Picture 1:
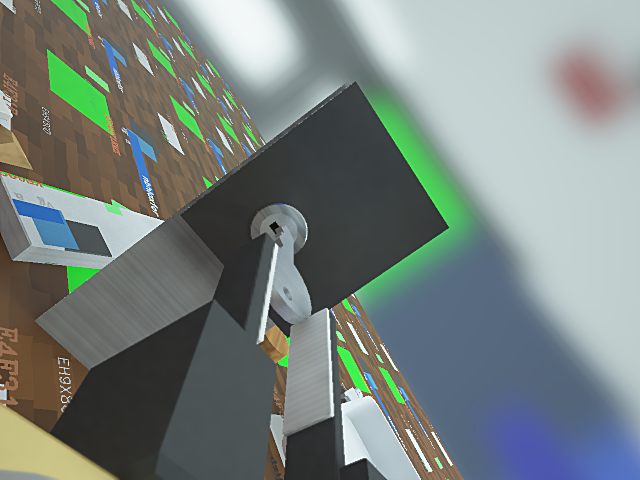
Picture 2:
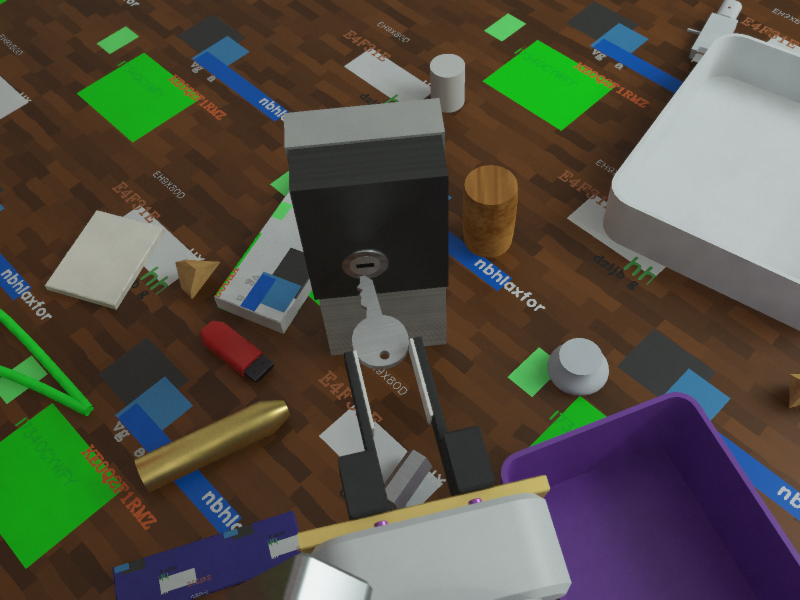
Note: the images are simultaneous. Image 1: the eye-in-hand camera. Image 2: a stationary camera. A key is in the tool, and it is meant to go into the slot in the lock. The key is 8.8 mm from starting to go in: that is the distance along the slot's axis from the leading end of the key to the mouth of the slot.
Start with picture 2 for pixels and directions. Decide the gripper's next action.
Swing the key's tail end 9.7° left and 5.7° towards the camera, pivoting on its tip. Roll it 2.9° counterclockwise, as seen from its tail end. Move the key 1.6 mm right and 3.7 mm away from the camera. Then slide it straight in.
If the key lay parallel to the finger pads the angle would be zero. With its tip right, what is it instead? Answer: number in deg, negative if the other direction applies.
-1.1
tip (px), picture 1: [284, 228]
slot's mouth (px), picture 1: [278, 232]
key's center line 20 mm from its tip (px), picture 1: [283, 260]
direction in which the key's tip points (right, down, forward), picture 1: [-0.08, -0.48, 0.87]
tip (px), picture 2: [362, 277]
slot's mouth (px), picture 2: [365, 265]
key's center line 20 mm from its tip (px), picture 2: [373, 318]
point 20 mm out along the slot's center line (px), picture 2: [368, 304]
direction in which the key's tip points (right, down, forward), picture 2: [-0.26, -0.85, 0.46]
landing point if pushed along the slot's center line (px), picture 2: [360, 260]
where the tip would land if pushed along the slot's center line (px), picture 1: [284, 222]
